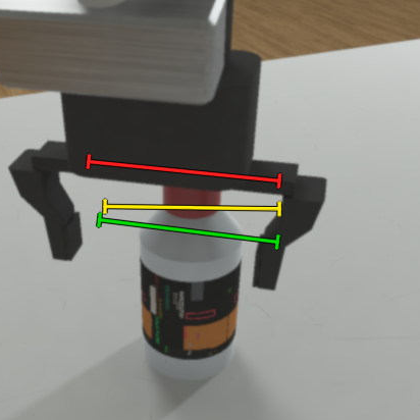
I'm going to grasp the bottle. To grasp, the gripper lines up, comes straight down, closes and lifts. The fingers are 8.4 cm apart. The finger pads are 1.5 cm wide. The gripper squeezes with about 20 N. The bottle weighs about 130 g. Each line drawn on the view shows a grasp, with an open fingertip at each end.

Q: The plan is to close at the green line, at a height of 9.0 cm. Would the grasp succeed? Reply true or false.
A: false
